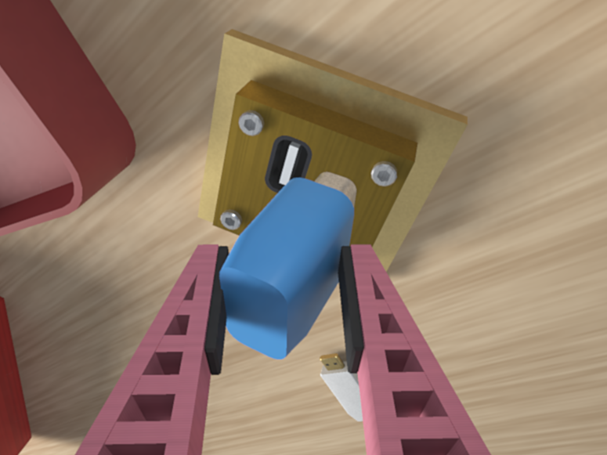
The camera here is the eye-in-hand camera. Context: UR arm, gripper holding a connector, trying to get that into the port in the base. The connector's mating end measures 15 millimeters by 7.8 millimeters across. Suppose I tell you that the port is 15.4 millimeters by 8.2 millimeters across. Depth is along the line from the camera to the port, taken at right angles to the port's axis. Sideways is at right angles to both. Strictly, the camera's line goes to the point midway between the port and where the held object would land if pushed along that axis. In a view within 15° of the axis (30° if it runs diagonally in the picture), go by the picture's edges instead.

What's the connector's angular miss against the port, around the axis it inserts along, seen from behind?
11 degrees counterclockwise
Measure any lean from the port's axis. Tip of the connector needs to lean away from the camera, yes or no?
Yes
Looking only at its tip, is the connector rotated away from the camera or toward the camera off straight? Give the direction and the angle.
Toward the camera, 9°
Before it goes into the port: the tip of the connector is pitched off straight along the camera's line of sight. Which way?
Toward the lens
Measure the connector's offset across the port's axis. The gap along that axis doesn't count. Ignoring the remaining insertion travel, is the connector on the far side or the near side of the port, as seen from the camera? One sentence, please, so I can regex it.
It is on the near side.
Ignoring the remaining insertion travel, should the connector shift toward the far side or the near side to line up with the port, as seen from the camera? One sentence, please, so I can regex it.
It should shift toward the far side.
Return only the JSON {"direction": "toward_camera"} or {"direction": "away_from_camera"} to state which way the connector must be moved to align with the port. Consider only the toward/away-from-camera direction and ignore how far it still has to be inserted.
{"direction": "away_from_camera"}
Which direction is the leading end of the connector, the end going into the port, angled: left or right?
right
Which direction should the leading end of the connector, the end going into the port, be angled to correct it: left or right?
left
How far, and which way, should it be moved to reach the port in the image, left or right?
13 mm left
